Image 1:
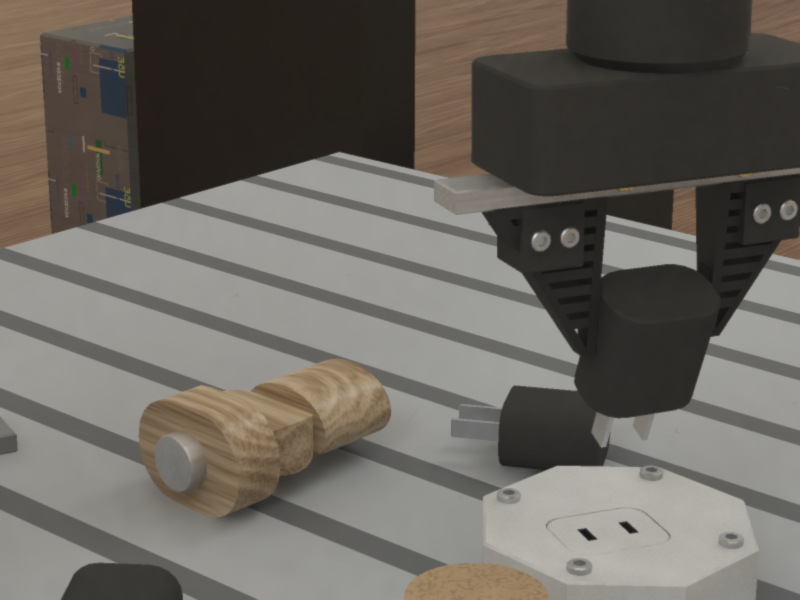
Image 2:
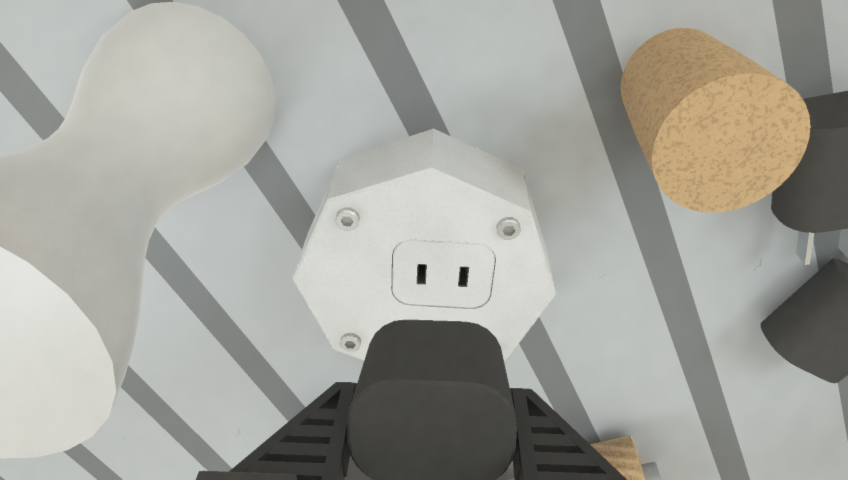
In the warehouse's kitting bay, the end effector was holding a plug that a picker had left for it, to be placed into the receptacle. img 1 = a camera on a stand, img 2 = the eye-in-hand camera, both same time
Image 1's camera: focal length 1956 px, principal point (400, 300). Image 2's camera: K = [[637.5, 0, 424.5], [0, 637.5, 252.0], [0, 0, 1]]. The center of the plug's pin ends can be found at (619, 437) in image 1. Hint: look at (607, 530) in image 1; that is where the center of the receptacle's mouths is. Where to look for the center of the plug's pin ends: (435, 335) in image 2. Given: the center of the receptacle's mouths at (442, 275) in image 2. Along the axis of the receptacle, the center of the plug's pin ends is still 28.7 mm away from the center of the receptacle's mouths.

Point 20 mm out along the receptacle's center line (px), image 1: (610, 465)
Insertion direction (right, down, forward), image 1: [0.00, 0.94, 0.33]
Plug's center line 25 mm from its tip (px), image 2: (434, 376)
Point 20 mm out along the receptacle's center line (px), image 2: (441, 318)
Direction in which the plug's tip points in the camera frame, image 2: [0.03, -0.24, 0.97]
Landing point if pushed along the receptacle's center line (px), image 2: (437, 271)
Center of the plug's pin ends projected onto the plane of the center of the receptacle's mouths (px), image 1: (614, 531)

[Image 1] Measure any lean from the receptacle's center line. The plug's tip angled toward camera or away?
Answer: away

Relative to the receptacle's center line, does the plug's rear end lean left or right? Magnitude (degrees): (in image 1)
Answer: 10 degrees right

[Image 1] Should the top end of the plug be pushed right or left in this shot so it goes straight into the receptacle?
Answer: Left.

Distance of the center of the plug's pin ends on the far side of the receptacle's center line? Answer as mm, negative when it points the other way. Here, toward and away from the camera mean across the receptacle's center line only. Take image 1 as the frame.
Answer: -0.4

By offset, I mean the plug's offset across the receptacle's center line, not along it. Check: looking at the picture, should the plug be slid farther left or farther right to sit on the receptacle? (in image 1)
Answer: Farther left

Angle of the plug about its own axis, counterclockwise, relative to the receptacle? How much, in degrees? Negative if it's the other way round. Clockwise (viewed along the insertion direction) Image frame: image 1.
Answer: +2
